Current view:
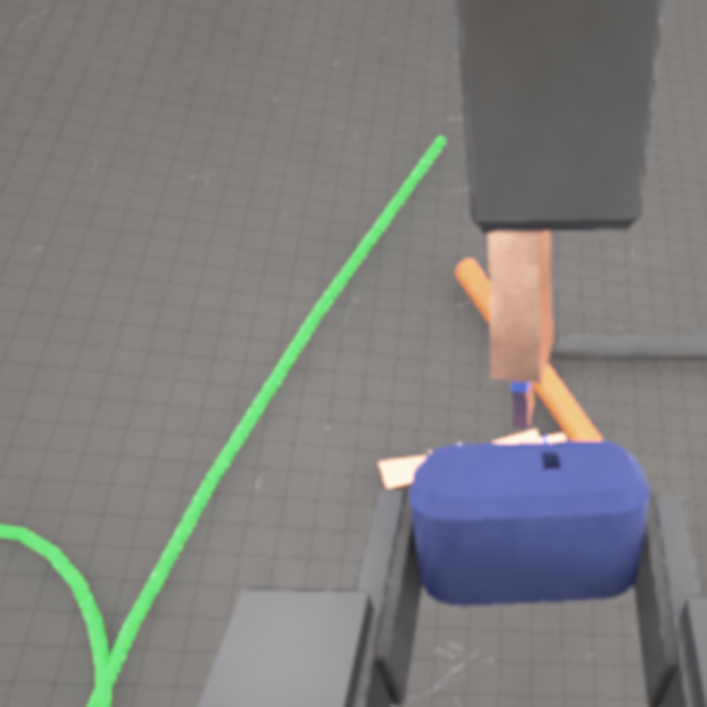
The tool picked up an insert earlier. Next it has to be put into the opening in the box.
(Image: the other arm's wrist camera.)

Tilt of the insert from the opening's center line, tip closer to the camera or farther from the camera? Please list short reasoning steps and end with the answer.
If it were straight, the insert would be seen about 64° from end-on
It's seen about 48° from end-on
Its tail end leans 64 - 48 = 16° closer to the camera, so its tip points farther from the camera
So: farther

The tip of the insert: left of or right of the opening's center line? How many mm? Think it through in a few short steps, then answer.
Tip at (523, 417), opening at (550, 459)
Gap along the axis ≈ 6.1 mm
Pushed straight in, it lands at (523, 460)
Its miss has a component of 27.1 px left
Scale that way ≈ 7.62 px/mm
Offset = 27.1 / 7.62 = 3.6 mm
So: left, 3.6 mm

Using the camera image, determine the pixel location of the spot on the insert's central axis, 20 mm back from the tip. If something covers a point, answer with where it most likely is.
(520, 260)
